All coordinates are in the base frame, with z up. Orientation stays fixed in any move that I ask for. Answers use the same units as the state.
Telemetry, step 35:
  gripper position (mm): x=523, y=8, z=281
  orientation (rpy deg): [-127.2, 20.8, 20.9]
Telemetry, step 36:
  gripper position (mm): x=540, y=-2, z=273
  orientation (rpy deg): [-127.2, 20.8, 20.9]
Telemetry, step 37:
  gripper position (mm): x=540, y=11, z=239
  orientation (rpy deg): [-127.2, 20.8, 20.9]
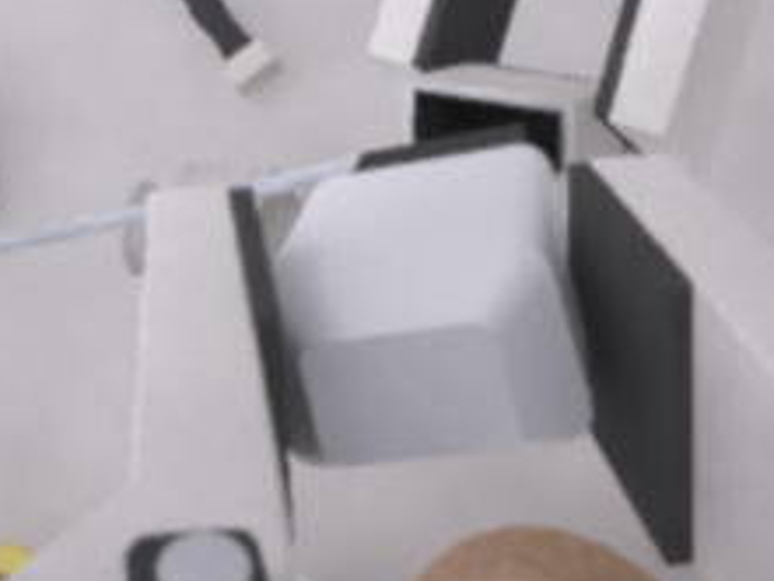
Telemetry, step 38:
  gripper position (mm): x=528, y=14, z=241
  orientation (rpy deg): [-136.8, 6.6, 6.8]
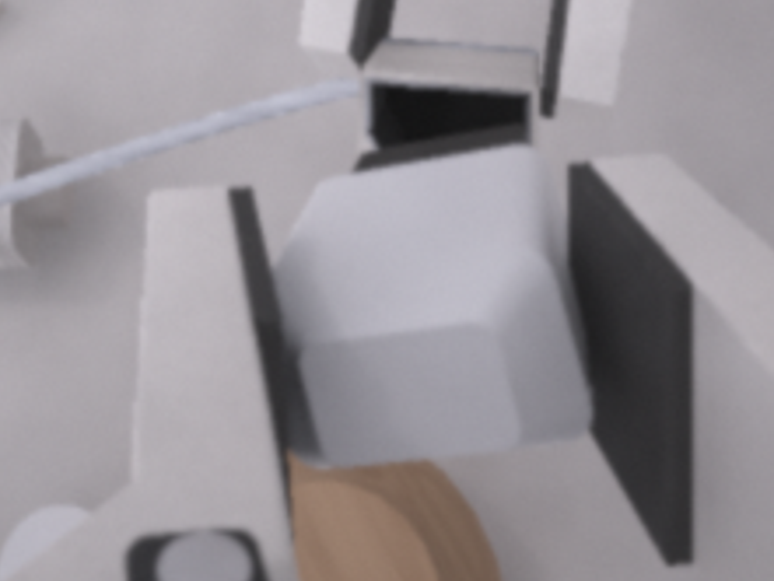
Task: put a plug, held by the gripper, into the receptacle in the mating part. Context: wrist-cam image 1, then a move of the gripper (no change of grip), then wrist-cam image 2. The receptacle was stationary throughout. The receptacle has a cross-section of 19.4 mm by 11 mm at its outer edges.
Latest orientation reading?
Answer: [-136.8, 6.6, 6.8]
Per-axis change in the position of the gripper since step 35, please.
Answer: x=5, y=6, z=-40
